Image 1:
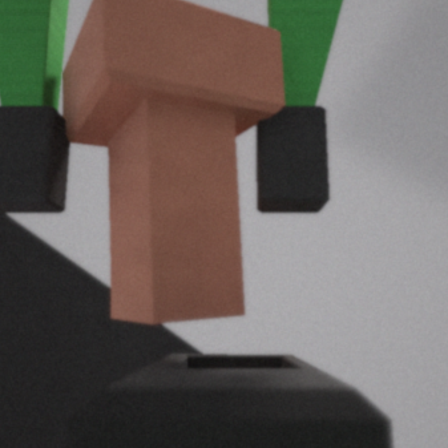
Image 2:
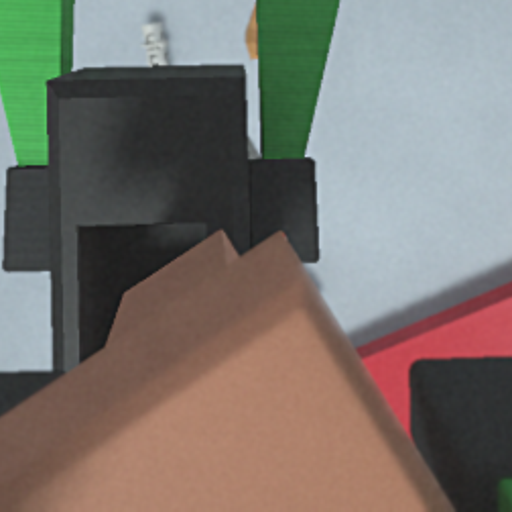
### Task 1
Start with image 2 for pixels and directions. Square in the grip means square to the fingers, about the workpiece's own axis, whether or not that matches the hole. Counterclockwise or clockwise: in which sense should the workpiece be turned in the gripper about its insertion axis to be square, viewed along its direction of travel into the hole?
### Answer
Clockwise
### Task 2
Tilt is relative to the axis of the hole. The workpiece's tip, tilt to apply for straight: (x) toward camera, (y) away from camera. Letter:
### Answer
x
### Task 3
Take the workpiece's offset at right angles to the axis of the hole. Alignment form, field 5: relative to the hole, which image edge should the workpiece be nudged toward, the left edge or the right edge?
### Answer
Left edge
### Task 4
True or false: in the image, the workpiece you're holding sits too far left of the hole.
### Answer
False
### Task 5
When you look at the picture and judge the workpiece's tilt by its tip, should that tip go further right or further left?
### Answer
The tip should go further right.
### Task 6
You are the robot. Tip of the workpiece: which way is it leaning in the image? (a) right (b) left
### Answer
b
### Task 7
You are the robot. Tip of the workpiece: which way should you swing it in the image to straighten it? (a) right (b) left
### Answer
a
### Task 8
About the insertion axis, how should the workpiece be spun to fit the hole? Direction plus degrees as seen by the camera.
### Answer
CW 31°
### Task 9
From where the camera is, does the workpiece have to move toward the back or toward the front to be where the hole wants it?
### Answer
back
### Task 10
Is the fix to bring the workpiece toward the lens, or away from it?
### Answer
Away from the lens, 2.0 mm.
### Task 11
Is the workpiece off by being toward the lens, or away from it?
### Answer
Toward the lens, 2.0 mm.
